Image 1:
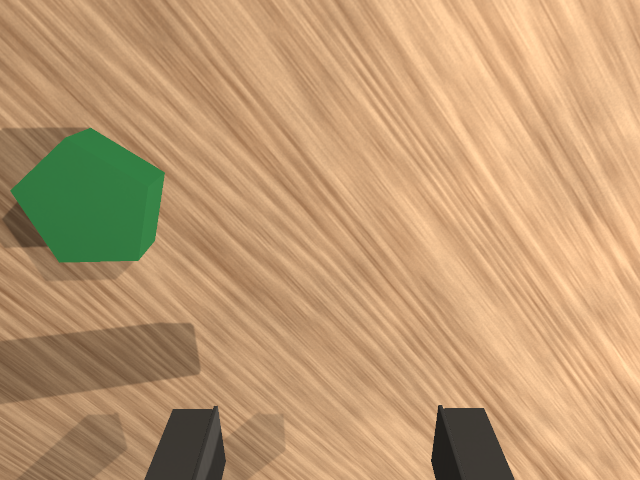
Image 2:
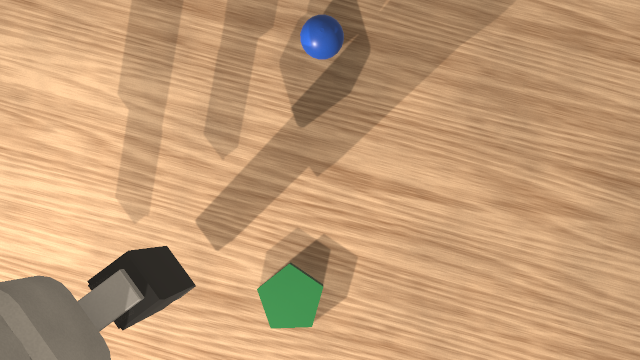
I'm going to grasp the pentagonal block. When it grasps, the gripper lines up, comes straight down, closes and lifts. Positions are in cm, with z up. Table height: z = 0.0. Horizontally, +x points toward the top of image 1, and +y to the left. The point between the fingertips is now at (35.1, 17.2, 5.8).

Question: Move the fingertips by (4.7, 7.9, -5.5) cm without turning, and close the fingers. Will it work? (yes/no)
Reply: yes

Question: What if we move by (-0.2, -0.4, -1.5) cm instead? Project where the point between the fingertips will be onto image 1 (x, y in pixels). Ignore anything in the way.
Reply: (340, 400)
